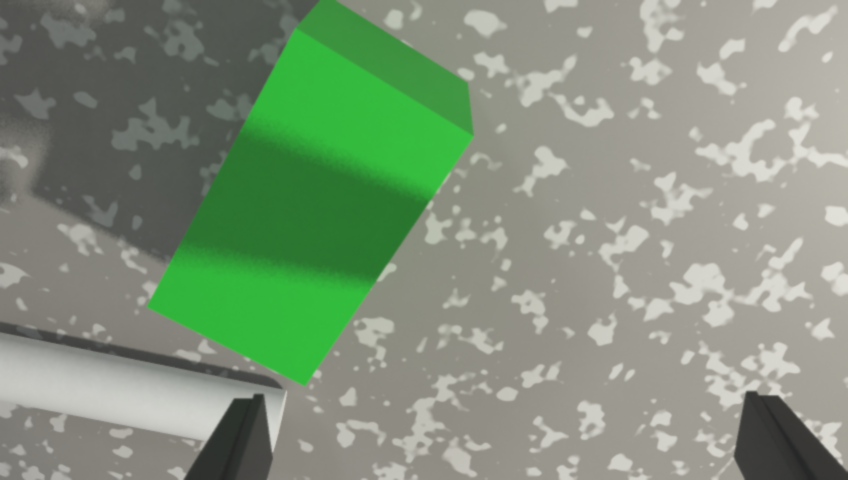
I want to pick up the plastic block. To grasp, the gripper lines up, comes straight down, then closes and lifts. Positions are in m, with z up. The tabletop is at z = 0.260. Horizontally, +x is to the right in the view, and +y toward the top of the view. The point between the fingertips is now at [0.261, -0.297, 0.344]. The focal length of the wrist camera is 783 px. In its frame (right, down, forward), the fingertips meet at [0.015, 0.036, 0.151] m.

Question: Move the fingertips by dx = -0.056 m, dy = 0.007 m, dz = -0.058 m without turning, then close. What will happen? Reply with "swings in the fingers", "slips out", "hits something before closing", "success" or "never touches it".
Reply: success

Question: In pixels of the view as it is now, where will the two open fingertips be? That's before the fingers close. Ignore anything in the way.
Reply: [94, 254] and [442, 250]

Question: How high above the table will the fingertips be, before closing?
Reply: 0.025 m

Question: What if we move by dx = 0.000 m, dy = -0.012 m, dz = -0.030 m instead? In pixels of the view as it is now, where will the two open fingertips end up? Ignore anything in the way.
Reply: [299, 384] and [685, 382]

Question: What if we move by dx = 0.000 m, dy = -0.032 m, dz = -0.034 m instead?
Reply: [307, 441] and [669, 439]

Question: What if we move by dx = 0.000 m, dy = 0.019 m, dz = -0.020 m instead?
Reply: [280, 290] and [721, 286]

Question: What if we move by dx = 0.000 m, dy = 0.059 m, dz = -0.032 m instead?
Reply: [275, 82] and [735, 74]

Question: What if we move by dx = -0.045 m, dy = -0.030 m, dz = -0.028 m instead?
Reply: [117, 447] and [487, 445]

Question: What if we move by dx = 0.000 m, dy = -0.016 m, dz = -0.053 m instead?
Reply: [314, 343] and [658, 340]
